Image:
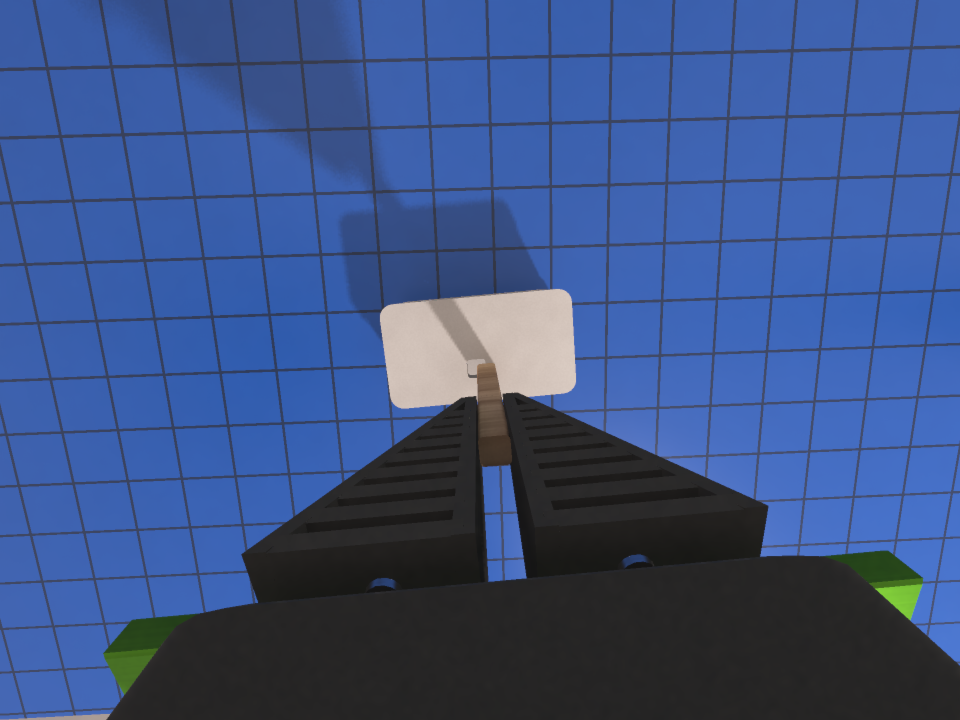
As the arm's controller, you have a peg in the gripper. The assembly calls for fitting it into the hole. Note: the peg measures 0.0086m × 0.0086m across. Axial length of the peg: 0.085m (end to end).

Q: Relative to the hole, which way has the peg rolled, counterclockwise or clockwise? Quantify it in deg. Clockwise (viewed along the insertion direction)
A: 0°
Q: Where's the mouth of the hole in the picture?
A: (476, 368)
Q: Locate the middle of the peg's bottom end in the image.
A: (486, 372)
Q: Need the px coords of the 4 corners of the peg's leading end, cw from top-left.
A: (476, 364), (495, 362), (496, 380), (478, 381)
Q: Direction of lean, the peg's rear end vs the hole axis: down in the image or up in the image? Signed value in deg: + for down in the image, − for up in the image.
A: 3
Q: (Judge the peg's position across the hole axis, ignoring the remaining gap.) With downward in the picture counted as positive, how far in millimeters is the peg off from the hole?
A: +2 mm
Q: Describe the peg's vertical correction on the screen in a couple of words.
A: Move it up
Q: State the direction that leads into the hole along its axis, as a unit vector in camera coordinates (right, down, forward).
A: [-0.03, -0.17, 0.99]
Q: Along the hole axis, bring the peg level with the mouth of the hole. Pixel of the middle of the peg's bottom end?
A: (486, 372)
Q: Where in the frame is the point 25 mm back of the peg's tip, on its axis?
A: (488, 387)
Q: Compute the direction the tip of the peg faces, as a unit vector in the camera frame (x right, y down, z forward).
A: [-0.02, -0.22, 0.98]
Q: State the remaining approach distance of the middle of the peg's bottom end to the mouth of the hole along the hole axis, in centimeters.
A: Hard to tell from nearly end-on: probably 0 to 1.6 cm. A side view would settle it.
